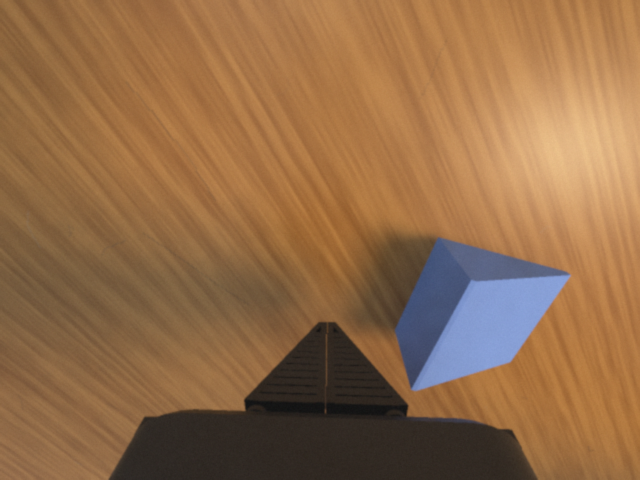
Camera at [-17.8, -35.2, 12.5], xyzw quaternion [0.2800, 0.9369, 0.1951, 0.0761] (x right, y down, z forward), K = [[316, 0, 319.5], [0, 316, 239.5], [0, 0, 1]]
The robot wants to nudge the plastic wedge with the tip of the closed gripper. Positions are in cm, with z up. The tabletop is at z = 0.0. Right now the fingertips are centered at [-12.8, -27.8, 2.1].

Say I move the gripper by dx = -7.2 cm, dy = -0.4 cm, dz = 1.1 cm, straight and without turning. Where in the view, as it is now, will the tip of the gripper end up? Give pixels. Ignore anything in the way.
[507, 255]

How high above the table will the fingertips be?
3.2 cm

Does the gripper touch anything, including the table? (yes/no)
yes

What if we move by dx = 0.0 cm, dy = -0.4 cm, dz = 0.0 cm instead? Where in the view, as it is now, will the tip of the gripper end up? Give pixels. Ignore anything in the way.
[321, 327]

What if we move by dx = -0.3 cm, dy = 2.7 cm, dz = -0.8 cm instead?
[364, 358]
